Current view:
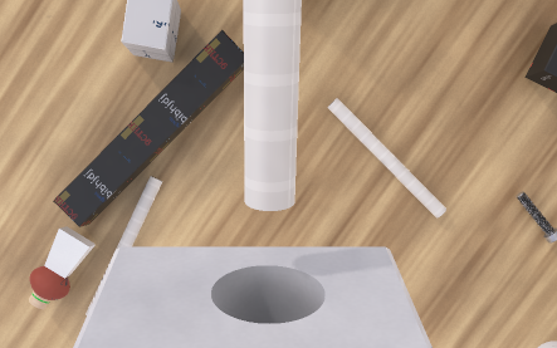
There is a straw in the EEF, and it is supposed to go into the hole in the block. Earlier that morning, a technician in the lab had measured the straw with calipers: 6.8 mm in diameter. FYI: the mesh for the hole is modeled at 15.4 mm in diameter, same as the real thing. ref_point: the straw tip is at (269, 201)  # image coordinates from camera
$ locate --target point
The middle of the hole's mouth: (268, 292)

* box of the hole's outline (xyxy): [211, 265, 325, 323]
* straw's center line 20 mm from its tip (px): (271, 46)
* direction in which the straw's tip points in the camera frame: [0.00, 0.89, 0.46]
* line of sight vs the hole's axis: 60°
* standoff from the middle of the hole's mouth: 10.7 mm
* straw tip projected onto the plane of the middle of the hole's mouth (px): (268, 270)
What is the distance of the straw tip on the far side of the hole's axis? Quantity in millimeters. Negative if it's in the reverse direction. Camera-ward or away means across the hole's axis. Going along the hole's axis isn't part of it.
6.0
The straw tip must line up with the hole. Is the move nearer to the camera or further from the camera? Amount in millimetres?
nearer, 6.0 mm
